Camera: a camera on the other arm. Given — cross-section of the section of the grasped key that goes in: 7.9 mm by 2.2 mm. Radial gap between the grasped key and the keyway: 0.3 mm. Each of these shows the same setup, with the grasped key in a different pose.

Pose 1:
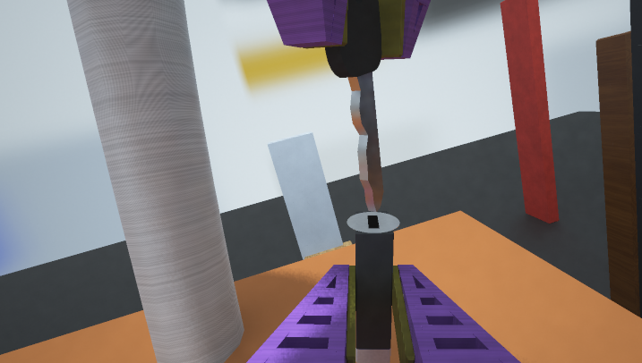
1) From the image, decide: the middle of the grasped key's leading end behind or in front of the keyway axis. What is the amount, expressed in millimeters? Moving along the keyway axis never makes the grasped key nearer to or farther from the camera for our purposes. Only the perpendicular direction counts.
4 mm in front
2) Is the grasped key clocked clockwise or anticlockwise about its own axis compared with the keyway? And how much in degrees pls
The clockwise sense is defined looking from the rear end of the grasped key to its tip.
28 deg clockwise
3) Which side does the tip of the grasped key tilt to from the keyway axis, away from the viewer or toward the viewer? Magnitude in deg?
9 deg away
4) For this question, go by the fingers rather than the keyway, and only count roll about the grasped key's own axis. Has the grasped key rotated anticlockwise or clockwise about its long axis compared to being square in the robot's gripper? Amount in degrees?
5 deg anticlockwise

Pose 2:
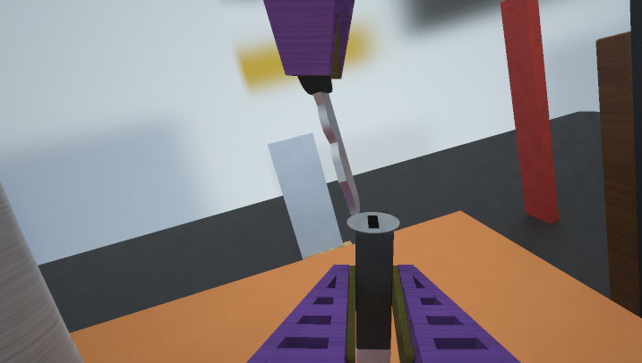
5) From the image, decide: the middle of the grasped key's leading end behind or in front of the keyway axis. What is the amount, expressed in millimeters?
1 mm behind
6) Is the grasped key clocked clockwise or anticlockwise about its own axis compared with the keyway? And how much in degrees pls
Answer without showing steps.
10 deg clockwise
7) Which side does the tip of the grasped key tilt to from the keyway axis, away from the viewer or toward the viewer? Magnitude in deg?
7 deg toward
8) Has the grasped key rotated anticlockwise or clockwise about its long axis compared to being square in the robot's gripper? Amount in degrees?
7 deg clockwise

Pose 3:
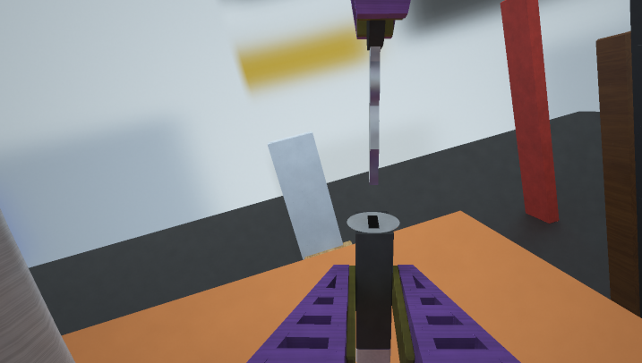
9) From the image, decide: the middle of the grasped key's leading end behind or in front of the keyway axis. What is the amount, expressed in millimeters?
0 mm
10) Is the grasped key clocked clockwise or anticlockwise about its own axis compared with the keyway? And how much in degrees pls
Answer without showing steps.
0 deg
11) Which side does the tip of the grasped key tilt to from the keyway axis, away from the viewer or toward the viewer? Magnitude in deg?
0 deg
